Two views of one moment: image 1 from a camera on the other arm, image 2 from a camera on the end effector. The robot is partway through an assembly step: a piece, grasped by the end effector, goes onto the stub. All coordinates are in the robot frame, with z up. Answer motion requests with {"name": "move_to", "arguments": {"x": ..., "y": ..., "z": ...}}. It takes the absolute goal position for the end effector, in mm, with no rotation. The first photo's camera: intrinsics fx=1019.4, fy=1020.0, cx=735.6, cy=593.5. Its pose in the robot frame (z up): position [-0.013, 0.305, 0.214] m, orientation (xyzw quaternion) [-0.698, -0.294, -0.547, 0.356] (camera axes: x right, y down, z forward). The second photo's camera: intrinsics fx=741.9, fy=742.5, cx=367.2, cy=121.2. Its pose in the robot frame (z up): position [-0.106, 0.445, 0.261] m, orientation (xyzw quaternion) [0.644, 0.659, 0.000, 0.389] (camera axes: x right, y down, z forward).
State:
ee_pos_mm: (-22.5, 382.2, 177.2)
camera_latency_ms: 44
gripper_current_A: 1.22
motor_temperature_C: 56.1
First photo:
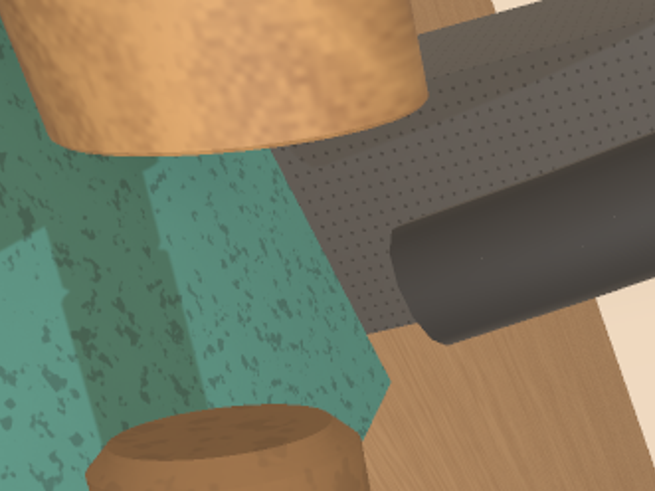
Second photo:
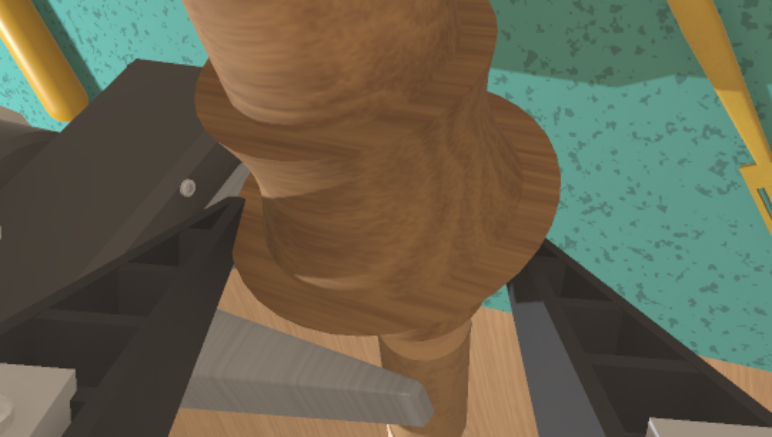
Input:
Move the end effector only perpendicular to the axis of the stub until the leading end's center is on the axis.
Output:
{"name": "move_to", "arguments": {"x": -24.2, "y": 379.3, "z": 171.3}}
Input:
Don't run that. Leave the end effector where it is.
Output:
{"name": "move_to", "arguments": {"x": -22.5, "y": 382.2, "z": 177.2}}
